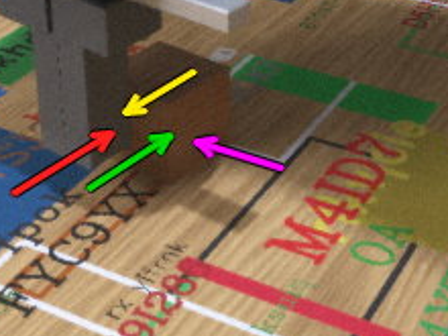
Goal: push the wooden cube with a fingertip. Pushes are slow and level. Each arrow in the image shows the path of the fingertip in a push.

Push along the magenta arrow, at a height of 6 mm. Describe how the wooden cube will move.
It slides along with almost no turn.
